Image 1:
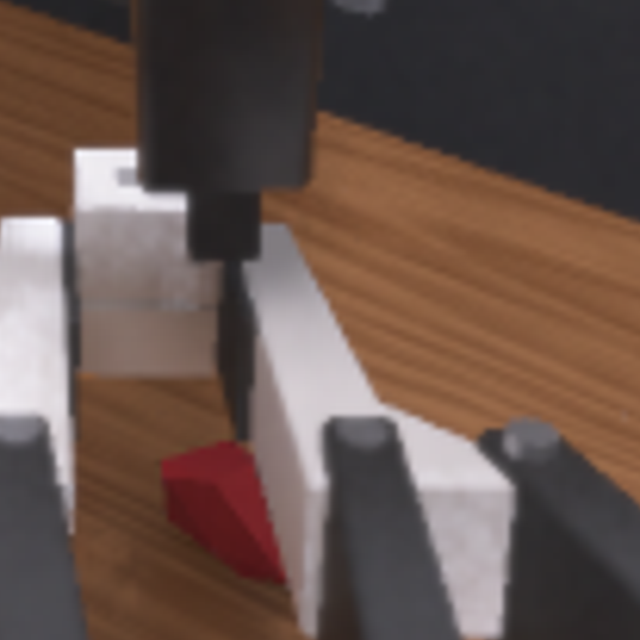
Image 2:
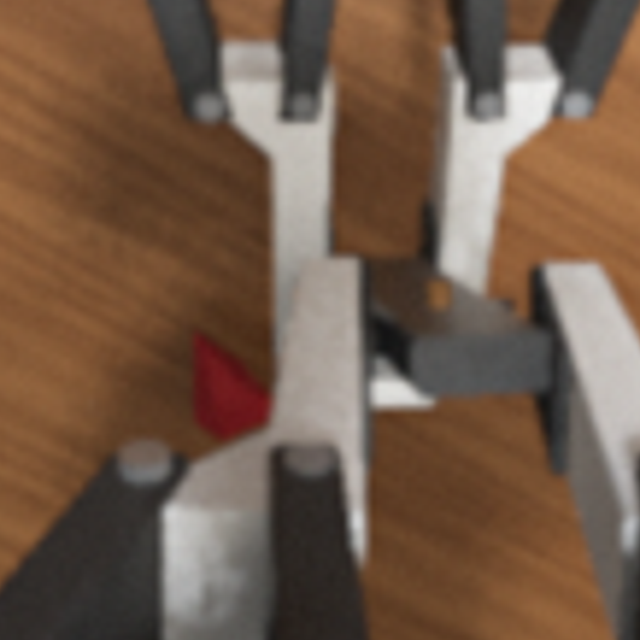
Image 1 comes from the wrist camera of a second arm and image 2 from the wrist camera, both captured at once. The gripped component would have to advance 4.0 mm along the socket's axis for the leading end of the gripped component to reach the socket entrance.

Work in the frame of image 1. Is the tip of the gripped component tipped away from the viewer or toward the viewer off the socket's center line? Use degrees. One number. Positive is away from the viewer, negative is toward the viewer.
15.4
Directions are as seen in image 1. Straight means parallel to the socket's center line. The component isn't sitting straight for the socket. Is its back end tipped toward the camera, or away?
Toward
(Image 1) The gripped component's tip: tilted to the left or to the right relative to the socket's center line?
right
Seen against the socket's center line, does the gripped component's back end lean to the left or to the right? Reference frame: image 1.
left
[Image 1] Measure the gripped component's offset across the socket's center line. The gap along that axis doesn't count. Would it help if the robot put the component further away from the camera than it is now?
Yes
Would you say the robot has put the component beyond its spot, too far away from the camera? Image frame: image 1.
No
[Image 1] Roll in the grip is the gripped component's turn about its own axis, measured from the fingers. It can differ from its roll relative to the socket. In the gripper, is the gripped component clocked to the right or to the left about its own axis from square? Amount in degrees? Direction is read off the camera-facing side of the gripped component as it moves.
Can't tell exactly from this view: probably between 15.0 deg left and 19.0 deg right. I'd look again from closer, or from another side.
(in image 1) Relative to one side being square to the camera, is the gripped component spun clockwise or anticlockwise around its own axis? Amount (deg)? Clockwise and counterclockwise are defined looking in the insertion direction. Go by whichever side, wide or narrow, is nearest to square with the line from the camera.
Hard to tell from this view: probably between 14.0 deg clockwise and 27.0 deg anticlockwise. I'd look again from closer, or from another side.
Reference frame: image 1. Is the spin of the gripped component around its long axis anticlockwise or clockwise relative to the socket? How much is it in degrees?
Unclear from this view: somewhere between 20.0 deg clockwise and 15.0 deg anticlockwise. A closer look or another angle would help.
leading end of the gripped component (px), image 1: [222, 248]
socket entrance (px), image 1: [148, 176]
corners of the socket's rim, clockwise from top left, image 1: [115, 166], [179, 167], [182, 185], [117, 184]
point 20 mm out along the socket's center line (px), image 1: [157, 22]
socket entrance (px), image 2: [383, 371]
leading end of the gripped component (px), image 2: [354, 267]
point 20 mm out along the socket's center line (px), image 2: [399, 432]
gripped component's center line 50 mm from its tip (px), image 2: [429, 323]
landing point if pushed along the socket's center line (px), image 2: [351, 257]
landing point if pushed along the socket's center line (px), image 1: [219, 281]
